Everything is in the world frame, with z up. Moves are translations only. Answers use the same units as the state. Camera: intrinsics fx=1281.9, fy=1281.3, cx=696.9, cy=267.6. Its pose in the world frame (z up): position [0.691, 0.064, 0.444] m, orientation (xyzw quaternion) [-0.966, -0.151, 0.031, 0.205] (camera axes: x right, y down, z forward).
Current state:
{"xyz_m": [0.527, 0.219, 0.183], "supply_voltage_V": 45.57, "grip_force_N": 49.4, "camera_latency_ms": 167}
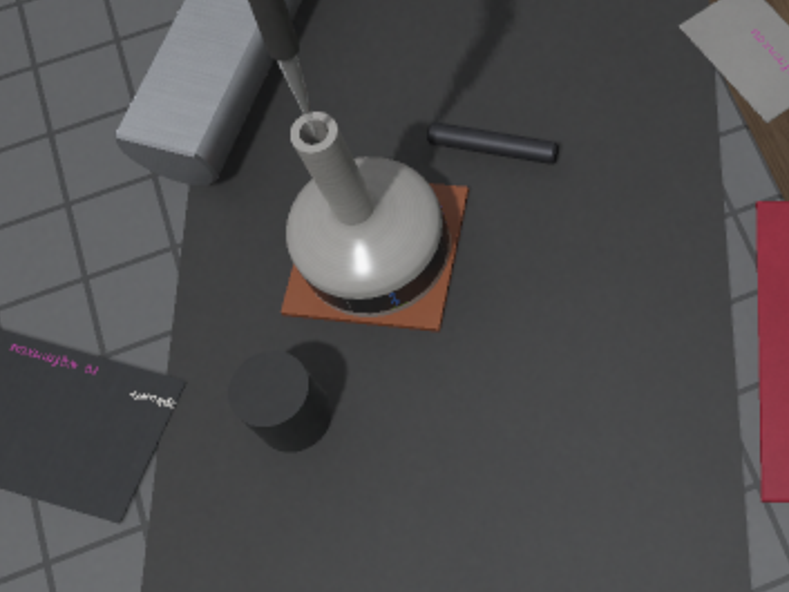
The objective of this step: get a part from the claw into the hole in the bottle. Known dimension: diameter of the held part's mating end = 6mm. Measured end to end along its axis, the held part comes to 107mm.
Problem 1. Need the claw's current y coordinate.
0.219

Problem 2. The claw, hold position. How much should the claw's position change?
[0.000, 0.000, 0.000]

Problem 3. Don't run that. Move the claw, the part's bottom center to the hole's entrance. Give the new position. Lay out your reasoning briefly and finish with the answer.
Now at [0.527, 0.219, 0.183]
Move by [-0.002, 0.001, -0.001]
x: 0.527 - 0.002 = 0.525
y: 0.219 + 0.001 = 0.220
z: 0.183 - 0.001 = 0.182
=> [0.525, 0.220, 0.182]
